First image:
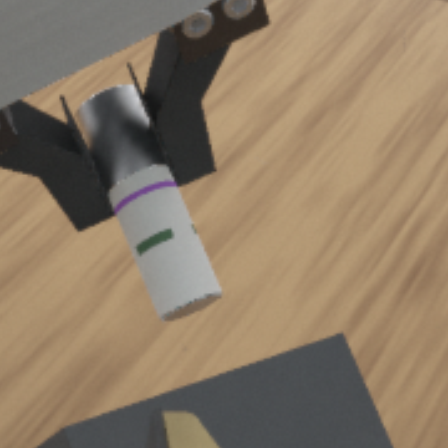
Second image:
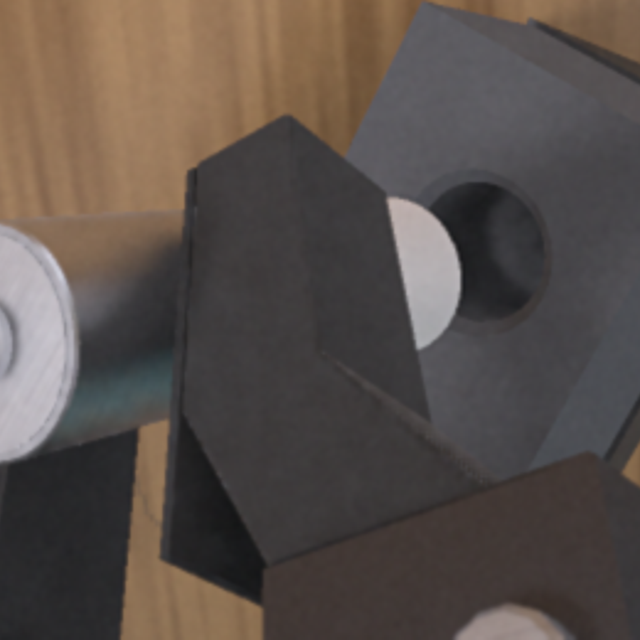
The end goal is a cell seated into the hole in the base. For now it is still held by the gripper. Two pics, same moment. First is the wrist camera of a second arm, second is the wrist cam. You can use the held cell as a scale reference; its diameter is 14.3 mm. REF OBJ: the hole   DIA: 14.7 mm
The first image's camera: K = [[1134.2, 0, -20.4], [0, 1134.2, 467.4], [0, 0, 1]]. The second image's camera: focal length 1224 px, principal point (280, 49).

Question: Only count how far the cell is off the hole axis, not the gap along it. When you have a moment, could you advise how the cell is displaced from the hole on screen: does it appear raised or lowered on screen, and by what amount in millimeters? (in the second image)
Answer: Lowered, 0.9 mm
